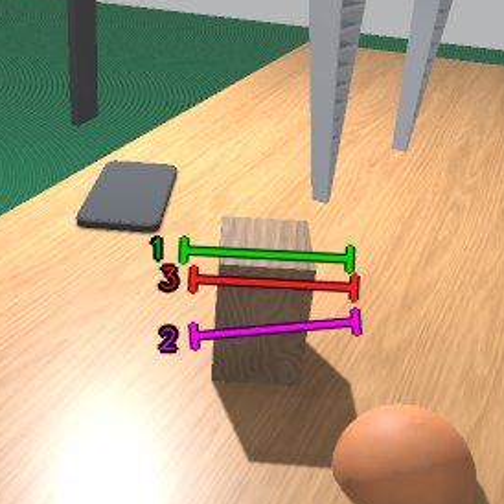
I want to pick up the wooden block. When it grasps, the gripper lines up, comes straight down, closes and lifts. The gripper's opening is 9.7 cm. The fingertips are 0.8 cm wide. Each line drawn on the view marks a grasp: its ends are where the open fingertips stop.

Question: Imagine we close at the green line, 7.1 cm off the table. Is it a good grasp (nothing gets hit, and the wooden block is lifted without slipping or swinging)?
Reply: Yes
